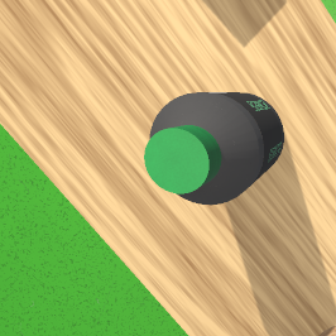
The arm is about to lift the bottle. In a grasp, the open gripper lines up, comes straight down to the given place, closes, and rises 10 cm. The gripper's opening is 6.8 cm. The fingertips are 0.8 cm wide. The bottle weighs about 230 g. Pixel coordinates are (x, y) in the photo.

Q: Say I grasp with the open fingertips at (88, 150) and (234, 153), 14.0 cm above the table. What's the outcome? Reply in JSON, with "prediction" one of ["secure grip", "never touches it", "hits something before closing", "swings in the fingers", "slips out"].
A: {"prediction": "secure grip"}
